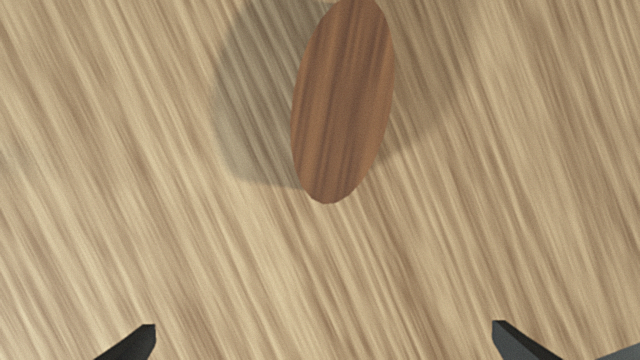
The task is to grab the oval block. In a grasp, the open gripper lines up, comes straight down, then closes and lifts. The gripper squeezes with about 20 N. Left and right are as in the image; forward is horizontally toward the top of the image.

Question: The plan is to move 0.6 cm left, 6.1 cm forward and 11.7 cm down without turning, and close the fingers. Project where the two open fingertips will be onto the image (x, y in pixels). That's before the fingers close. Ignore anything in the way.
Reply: (217, 110) and (403, 108)

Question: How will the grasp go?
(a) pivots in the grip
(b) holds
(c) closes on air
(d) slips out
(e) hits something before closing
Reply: b

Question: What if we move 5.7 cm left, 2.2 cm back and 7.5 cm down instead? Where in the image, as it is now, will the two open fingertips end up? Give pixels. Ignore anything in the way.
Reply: (85, 302) and (297, 300)

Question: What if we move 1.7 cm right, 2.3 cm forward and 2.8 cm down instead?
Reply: (235, 226) and (518, 223)

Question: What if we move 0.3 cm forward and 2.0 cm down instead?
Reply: (176, 294) and (470, 291)

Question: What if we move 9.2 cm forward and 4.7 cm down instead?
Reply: (189, 19) and (457, 15)
